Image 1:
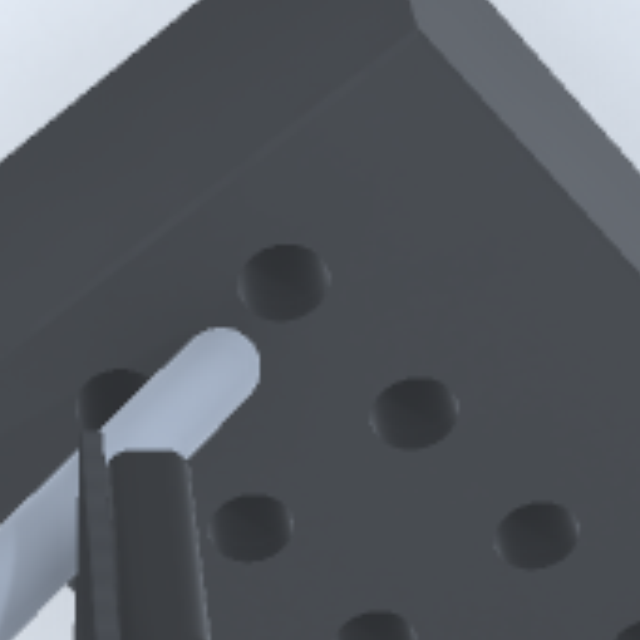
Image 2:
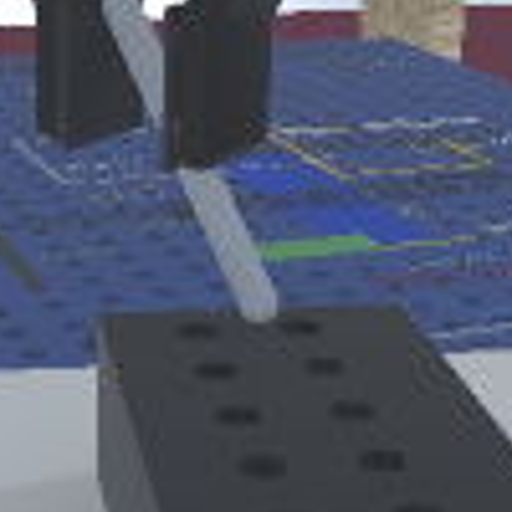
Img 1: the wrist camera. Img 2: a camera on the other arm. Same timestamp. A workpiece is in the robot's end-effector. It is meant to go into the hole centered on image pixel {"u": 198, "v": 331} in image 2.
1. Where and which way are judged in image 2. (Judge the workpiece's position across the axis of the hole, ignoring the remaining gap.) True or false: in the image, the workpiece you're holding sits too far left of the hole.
False
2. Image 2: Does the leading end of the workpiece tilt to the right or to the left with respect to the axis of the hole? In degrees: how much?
Right, 26.7 degrees
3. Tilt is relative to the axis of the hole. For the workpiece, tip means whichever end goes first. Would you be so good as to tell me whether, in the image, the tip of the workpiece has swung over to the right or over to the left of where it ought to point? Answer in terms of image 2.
It has swung 26.7° over to the right.
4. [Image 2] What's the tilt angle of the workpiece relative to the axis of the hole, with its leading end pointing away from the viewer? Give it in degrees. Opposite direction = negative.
-18.7
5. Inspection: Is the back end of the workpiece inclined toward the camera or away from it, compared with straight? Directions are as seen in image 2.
The back end is inclined 18.7° away from the camera.
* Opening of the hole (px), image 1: (118, 405)
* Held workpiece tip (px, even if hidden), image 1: (238, 349)
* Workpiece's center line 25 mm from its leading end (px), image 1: (38, 549)
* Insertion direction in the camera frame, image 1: [0.00, -0.62, 0.78]
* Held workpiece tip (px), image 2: (267, 321)
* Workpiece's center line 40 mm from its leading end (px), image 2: (140, 46)
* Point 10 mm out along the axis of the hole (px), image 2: (200, 258)
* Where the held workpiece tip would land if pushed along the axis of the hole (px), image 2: (266, 331)
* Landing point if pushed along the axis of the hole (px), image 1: (236, 337)
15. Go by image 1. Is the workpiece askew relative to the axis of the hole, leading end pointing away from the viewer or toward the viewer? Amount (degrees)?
Away, 6.3 degrees
